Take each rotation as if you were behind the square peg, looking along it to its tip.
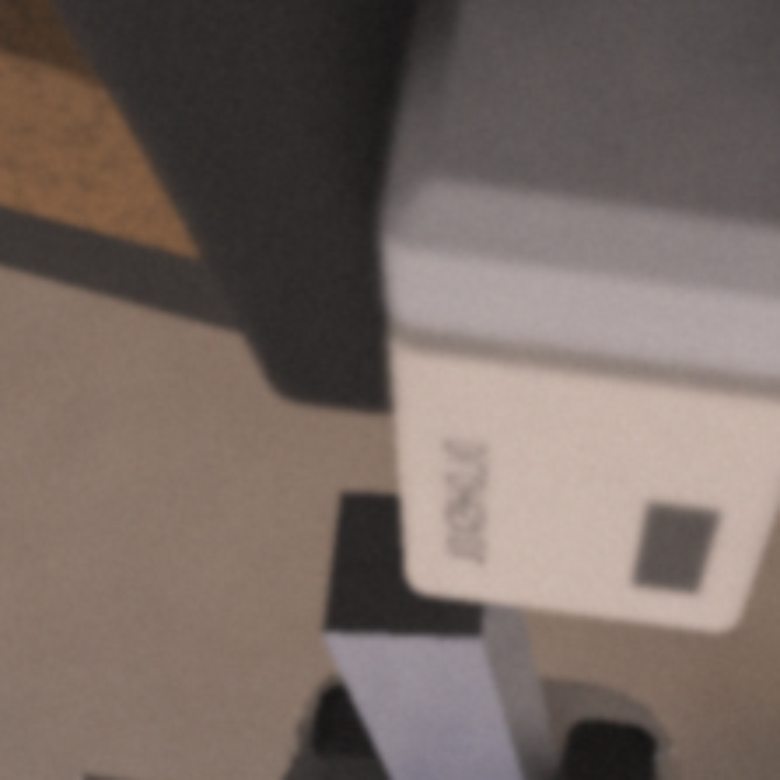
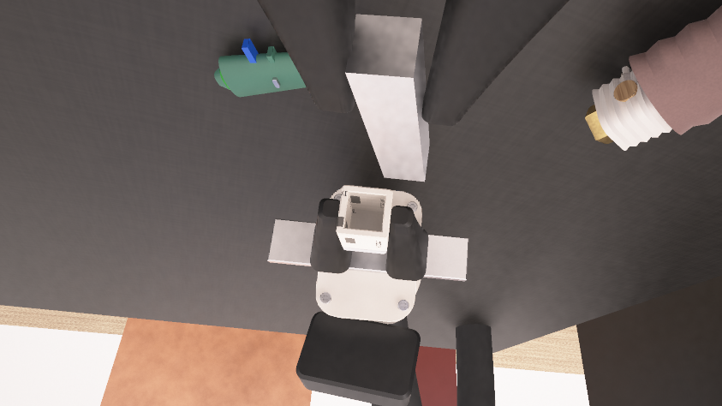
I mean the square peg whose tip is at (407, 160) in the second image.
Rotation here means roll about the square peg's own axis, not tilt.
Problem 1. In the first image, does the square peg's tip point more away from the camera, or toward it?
Toward
